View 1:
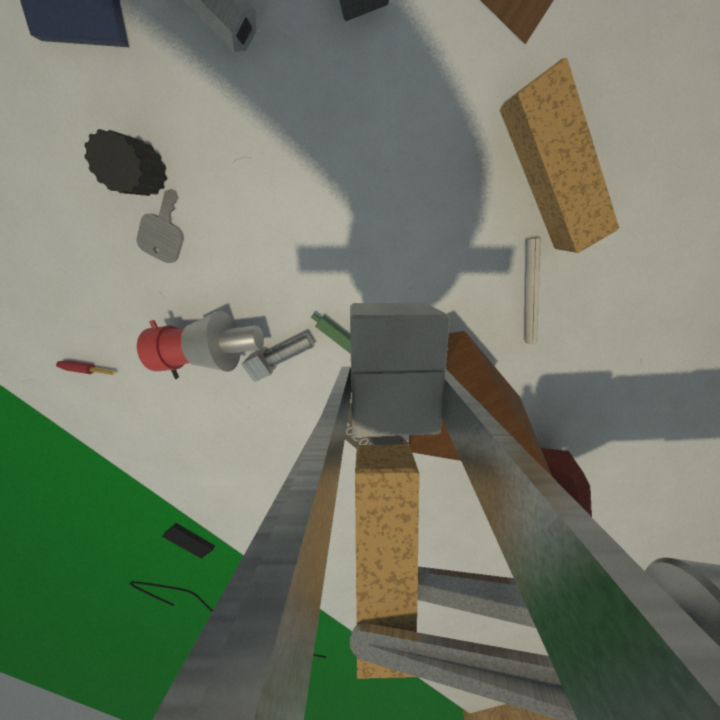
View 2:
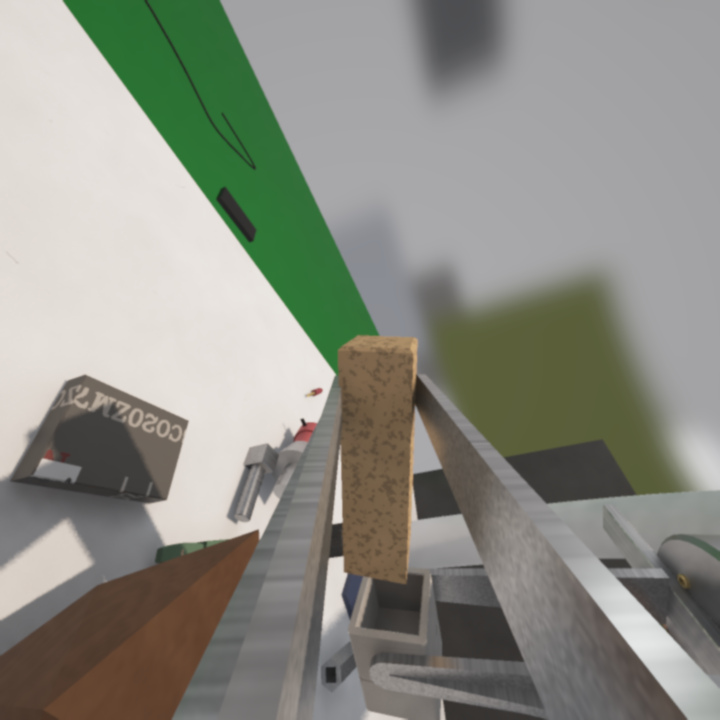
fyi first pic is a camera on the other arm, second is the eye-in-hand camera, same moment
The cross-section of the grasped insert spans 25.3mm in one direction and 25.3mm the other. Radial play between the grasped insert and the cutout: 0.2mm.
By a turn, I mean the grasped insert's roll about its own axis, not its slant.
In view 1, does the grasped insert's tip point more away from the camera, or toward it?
Toward

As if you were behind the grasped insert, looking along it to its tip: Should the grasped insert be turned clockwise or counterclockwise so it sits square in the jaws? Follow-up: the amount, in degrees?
13.8° counterclockwise
